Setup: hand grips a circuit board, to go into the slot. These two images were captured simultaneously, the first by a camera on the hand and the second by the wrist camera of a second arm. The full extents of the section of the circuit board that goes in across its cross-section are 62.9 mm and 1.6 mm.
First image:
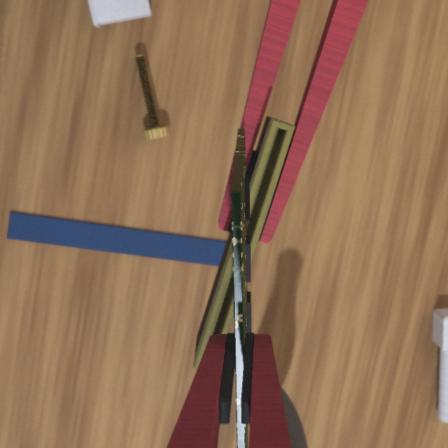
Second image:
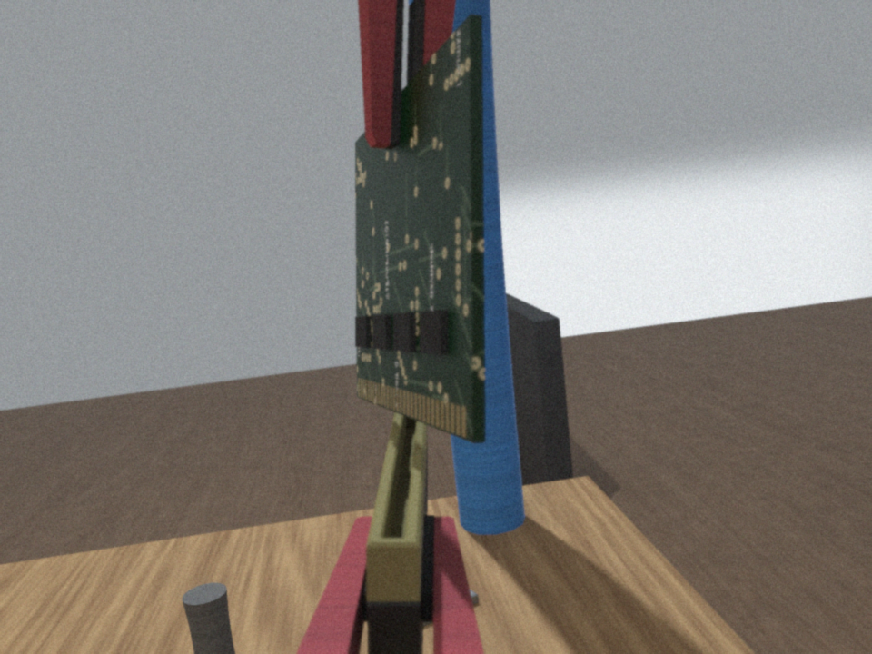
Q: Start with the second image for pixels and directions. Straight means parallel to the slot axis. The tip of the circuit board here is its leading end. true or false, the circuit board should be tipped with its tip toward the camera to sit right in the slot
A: false
